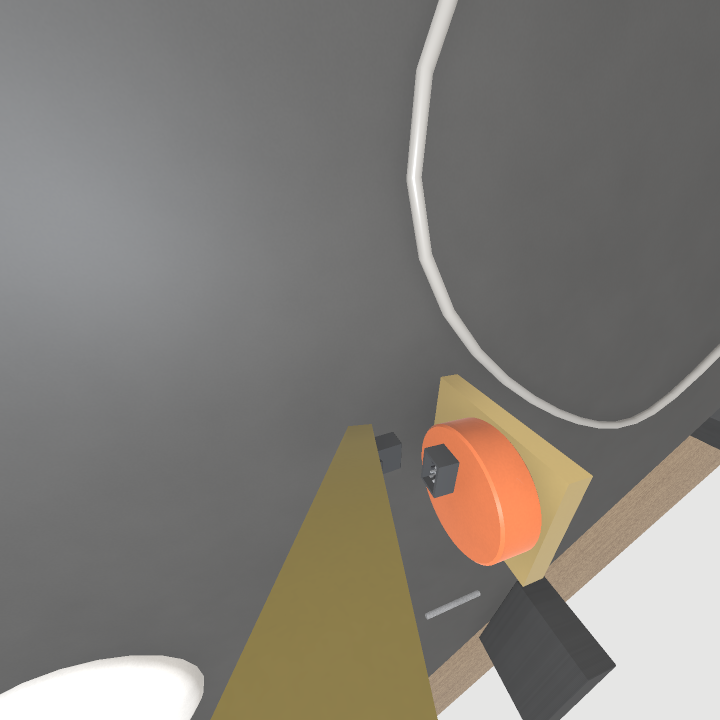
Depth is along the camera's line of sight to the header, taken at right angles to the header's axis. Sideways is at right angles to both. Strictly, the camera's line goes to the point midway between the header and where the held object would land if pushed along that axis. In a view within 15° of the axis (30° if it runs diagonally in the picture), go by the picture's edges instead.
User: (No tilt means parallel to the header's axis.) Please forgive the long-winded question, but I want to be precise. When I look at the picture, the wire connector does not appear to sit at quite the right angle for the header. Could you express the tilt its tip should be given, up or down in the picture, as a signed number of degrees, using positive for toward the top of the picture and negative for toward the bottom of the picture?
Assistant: -4°
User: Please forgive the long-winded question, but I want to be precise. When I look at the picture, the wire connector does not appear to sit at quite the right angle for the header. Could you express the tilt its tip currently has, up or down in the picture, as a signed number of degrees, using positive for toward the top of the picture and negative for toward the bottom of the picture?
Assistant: +4°
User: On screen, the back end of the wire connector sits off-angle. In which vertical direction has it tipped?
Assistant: Down
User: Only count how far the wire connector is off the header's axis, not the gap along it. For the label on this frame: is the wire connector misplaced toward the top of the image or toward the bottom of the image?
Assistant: Top
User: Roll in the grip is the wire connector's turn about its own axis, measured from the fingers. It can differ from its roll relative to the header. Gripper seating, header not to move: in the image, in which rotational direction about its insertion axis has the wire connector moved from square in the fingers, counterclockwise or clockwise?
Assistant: Clockwise
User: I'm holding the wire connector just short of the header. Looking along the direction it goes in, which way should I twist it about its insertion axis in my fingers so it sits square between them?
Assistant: Counterclockwise
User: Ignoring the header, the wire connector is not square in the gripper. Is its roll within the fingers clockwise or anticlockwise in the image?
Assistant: Clockwise
